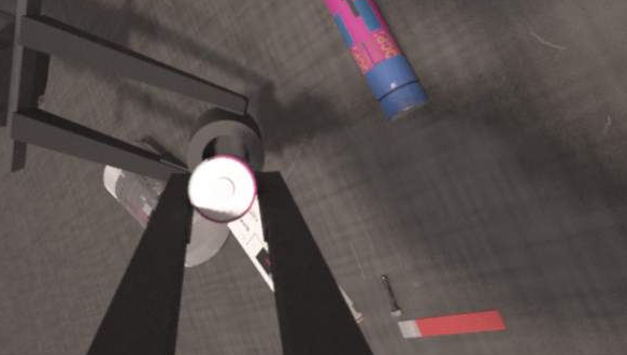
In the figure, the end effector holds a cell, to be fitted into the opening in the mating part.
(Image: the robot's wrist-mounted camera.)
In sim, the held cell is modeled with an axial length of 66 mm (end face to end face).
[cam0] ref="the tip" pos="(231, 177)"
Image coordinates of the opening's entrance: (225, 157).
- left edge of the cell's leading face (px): (208, 178)
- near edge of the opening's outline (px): (225, 135)
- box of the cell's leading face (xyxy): [208, 154, 254, 201]
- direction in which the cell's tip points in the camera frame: [0.01, 0.05, 1.00]
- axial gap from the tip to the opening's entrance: 25 mm
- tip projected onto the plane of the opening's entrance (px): (230, 155)
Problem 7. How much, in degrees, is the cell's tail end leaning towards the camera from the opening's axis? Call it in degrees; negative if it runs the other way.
+21
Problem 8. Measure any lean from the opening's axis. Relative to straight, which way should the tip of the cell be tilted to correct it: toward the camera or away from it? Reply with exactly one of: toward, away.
toward
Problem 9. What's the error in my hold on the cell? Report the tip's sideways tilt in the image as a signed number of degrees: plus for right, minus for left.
2°
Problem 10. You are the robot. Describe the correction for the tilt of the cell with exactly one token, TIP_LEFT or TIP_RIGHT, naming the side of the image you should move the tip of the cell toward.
TIP_LEFT
